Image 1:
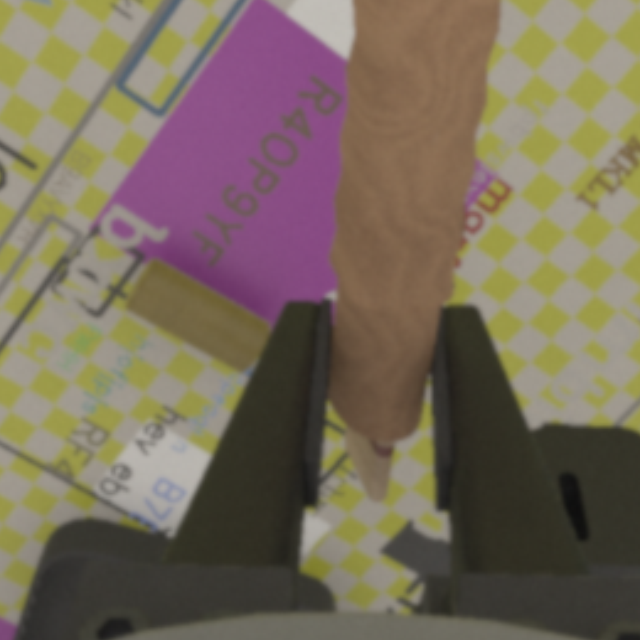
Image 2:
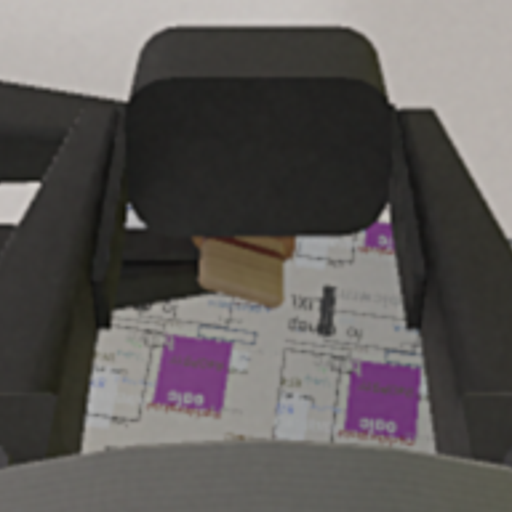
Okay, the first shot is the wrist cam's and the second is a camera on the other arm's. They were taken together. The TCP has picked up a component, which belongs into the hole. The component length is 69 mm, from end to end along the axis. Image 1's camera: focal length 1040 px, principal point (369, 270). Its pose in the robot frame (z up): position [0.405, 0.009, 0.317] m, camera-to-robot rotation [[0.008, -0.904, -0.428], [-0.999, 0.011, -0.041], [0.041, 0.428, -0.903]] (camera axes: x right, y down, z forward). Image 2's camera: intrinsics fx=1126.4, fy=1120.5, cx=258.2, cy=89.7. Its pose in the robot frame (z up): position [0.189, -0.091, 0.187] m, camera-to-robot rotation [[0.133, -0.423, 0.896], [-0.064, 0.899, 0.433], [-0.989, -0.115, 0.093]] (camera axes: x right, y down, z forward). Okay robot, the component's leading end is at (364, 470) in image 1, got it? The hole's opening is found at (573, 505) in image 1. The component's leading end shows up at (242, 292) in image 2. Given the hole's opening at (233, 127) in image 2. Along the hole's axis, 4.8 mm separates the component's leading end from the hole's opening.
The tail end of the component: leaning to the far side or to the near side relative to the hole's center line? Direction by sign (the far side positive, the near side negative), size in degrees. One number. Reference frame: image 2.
-5

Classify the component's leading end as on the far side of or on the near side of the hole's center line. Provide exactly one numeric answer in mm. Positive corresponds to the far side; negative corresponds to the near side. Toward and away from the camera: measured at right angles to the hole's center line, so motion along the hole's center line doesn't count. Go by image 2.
29

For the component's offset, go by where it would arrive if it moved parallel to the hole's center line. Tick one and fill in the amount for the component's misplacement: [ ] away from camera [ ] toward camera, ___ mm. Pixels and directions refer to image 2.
Away from camera, 29 mm

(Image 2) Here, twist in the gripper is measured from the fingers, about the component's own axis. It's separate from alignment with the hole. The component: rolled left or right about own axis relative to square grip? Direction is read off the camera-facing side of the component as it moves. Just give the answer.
Right

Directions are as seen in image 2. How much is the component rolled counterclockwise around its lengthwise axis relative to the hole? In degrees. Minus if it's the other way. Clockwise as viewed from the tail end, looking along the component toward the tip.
21

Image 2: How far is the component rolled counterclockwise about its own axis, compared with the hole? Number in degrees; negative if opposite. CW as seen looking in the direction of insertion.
21

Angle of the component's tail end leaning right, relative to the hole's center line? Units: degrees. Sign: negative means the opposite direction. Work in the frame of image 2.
0

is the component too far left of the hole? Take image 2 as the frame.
no

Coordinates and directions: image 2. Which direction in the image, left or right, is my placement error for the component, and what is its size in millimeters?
Right, 2 mm
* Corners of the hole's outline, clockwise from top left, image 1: (556, 472), (577, 472), (591, 541), (569, 540)
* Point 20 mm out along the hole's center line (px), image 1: (592, 393)
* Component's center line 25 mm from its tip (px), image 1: (384, 322)
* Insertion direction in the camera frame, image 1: [-0.01, 0.84, 0.54]
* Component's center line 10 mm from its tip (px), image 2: (243, 248)
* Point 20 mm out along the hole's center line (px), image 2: (236, 63)
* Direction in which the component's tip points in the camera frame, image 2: [-0.01, 0.51, -0.86]
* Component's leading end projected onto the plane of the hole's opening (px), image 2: (241, 313)
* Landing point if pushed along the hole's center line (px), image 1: (364, 495)
